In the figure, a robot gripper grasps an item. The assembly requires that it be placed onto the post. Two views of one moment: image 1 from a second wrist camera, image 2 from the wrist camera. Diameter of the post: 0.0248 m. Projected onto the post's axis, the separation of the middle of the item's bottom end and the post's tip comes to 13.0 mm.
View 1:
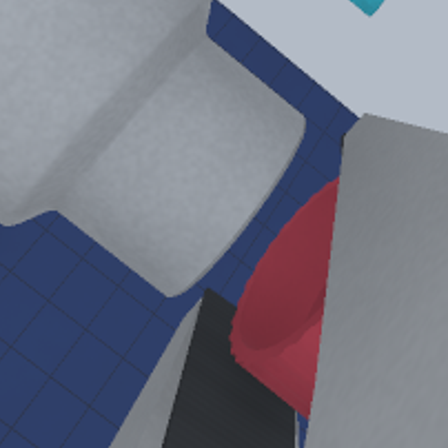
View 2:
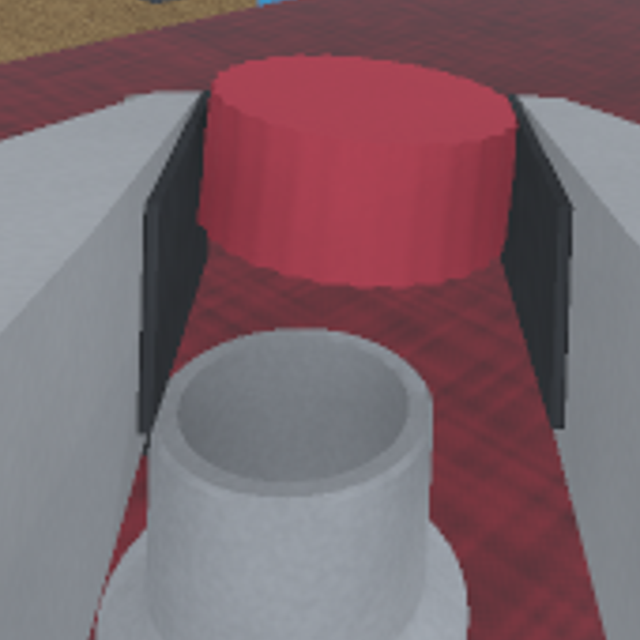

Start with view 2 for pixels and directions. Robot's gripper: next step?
Tilt the item's rear end 4° left and 4° toward the camera, pivoting on its leading end. Shift the item 4.5 mm left and 8.5 mm toward the camera. Then slide it straight on.
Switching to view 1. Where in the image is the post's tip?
(240,202)
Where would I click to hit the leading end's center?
(306,256)
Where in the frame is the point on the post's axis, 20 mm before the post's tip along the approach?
(369,306)
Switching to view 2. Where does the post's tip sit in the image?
(295,403)
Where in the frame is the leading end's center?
(352,218)
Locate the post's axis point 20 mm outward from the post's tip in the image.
(304,186)
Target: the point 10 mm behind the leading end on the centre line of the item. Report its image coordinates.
(365,115)
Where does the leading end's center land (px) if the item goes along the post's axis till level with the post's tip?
(346,348)
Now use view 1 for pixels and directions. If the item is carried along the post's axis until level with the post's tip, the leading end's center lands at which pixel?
(230,195)
